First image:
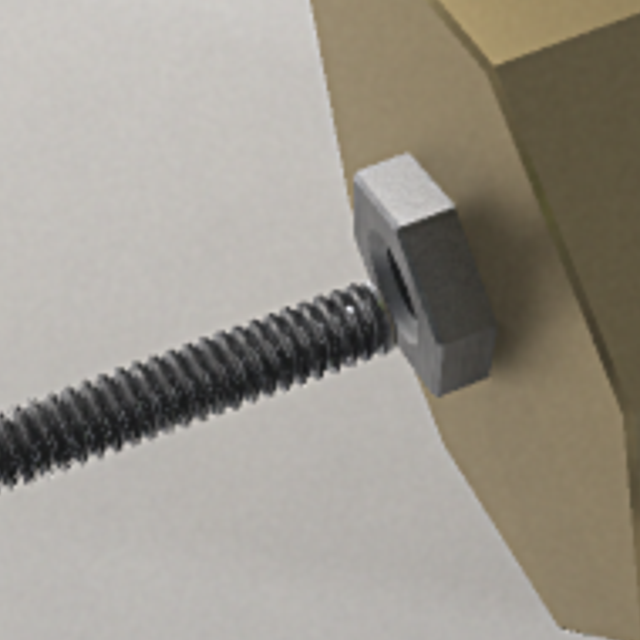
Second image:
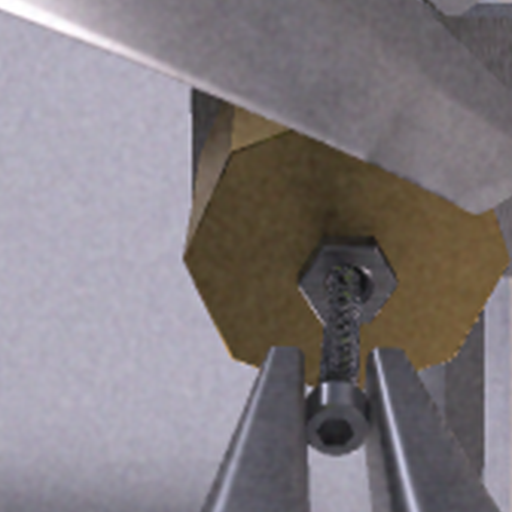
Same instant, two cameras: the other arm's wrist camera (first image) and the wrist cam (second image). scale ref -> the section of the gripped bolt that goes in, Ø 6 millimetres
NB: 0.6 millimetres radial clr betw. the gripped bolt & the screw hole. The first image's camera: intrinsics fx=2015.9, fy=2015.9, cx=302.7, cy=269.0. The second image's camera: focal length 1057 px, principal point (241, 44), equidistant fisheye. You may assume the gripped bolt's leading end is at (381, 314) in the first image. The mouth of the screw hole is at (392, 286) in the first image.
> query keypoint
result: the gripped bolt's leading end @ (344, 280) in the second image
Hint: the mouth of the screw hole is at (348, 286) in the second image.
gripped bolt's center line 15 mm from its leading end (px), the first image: (193, 383)
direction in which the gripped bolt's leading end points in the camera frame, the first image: [0.91, -0.32, 0.25]
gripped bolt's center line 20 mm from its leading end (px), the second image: (341, 339)
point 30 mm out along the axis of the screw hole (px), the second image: (360, 381)
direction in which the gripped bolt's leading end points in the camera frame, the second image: [0.11, -0.26, 0.96]
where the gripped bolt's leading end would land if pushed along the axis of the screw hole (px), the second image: (344, 275)
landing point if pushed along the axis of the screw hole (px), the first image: (405, 305)
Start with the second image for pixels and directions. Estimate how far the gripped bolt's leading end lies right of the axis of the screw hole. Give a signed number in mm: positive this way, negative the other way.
-0.5
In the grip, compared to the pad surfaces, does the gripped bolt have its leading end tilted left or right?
right
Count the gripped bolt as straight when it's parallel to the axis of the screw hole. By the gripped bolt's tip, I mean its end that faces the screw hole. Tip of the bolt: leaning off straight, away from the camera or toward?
Away
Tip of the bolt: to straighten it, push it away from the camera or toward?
Toward
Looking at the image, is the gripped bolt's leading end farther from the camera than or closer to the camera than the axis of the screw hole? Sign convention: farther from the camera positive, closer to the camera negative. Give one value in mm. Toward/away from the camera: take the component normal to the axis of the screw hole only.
-2.3
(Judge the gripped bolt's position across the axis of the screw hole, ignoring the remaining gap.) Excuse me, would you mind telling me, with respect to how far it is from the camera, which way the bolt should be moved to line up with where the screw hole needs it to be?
Farther from the camera
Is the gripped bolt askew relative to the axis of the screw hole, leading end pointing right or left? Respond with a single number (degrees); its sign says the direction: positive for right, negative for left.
+5
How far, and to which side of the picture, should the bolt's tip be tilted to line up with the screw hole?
5° to the left
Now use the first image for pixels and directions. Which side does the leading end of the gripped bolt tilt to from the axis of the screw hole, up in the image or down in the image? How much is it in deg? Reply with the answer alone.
1° down
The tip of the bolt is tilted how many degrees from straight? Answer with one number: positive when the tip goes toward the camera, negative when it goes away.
-5°
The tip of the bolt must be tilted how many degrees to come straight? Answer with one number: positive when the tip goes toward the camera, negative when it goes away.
+5°
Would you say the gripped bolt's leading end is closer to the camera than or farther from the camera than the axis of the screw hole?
closer
